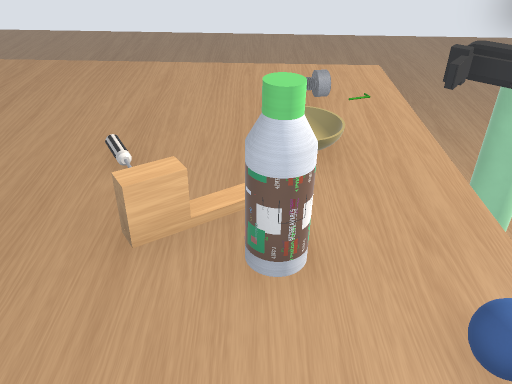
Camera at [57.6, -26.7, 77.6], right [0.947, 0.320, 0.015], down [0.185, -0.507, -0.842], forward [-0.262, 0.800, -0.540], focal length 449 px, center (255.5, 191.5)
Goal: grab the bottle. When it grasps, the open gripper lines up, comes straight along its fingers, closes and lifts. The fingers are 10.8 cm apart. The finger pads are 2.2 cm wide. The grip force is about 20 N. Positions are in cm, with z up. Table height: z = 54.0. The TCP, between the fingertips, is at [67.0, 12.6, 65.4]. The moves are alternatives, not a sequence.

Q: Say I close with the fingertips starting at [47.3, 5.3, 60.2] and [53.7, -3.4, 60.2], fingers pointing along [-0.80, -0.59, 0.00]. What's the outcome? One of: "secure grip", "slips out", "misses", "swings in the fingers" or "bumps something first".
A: secure grip

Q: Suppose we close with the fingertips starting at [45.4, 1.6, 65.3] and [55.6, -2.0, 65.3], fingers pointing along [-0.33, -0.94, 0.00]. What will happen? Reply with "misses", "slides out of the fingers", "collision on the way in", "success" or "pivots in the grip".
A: success

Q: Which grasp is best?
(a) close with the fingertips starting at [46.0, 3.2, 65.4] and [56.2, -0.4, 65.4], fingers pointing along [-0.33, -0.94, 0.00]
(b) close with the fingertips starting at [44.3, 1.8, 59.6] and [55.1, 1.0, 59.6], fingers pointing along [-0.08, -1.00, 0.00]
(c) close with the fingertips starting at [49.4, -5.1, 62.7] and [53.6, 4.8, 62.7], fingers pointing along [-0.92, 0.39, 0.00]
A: (c)

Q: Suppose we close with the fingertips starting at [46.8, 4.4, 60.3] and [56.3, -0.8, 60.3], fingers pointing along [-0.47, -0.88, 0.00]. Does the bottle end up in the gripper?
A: No
